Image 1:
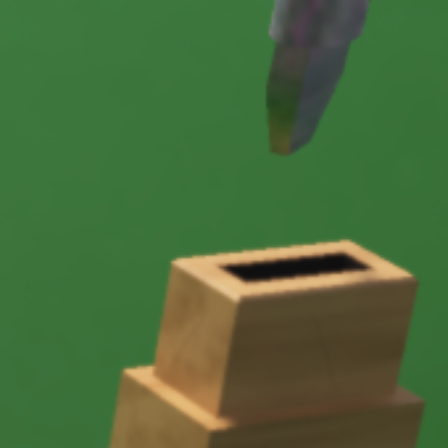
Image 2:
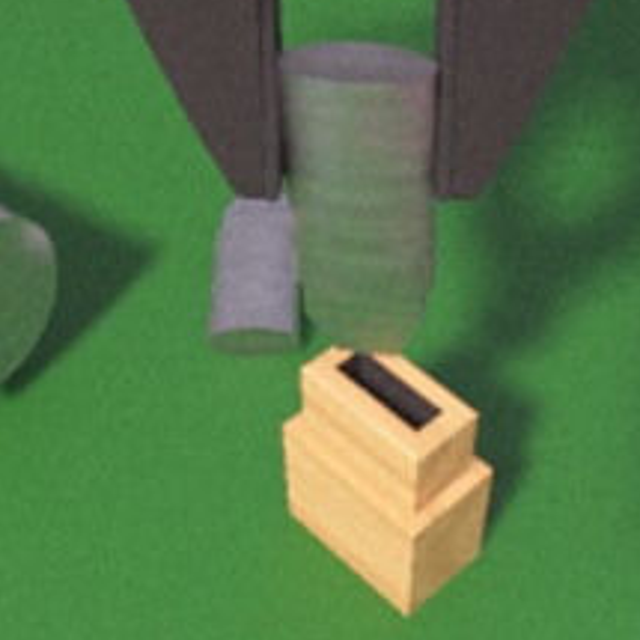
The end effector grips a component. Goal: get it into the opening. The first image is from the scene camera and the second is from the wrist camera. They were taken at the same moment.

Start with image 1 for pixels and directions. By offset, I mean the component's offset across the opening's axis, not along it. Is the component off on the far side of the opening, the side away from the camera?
Yes
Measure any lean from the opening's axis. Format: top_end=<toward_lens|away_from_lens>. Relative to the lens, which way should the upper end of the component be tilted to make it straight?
top_end=toward_lens
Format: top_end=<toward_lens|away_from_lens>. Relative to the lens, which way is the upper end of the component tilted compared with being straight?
top_end=away_from_lens
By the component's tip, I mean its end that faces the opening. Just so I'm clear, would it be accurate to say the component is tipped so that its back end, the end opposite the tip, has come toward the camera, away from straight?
No
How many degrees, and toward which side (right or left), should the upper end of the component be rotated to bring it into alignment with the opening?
2° to the left
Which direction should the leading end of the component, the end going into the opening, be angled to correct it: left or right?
right
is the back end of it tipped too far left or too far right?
right
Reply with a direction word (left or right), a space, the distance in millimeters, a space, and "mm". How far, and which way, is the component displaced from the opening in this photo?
left 2.5 mm
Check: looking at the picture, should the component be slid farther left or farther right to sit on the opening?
Farther right
